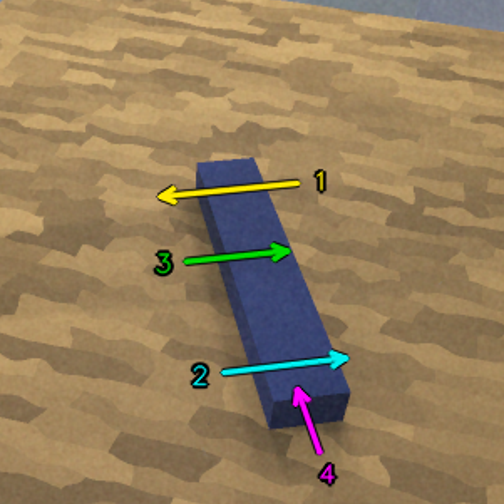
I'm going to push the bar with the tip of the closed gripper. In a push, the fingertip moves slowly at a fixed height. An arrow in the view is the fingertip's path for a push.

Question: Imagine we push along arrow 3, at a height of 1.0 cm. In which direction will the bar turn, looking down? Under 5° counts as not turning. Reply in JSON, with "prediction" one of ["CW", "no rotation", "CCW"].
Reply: {"prediction": "CW"}
